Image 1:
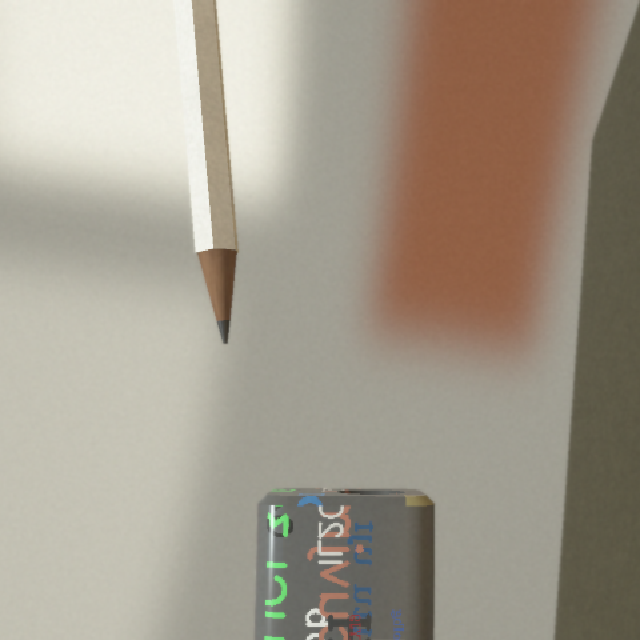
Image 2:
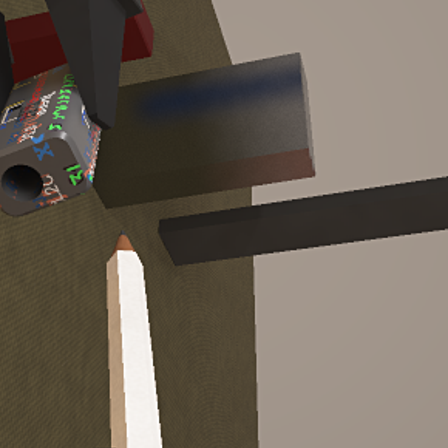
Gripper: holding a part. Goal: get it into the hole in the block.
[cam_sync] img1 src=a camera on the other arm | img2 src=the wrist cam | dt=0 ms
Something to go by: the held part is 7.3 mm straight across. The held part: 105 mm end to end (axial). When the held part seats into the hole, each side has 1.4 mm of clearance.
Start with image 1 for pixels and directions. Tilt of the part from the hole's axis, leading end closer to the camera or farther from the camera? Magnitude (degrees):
farther, 3°

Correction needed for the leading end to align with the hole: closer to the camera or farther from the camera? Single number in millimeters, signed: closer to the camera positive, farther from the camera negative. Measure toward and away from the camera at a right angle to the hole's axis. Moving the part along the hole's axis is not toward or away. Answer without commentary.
10.9

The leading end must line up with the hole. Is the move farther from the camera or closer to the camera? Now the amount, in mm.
closer, 10.9 mm

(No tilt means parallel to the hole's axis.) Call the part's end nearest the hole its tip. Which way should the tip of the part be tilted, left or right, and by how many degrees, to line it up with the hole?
Left, 6 degrees

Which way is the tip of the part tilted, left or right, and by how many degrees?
Right, 6 degrees

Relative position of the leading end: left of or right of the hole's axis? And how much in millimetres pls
left, 22.8 mm

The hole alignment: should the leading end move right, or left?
right

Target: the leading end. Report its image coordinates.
[225, 343]

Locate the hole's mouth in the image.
[371, 492]

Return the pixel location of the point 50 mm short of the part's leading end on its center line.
[198, 39]

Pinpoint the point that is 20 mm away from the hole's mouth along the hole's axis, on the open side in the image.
[373, 357]

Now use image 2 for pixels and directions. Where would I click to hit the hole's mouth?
[22, 183]

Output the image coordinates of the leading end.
[122, 231]

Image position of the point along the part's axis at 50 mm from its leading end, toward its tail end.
[131, 370]

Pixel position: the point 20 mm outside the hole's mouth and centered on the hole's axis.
[8, 226]

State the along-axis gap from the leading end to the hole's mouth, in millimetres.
22.9 mm

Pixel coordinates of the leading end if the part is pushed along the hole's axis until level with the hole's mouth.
[126, 181]

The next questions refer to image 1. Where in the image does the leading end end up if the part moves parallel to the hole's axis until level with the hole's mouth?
[221, 486]

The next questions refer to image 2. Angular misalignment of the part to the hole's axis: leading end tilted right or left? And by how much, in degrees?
left, 3°

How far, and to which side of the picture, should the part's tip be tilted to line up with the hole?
3° to the right
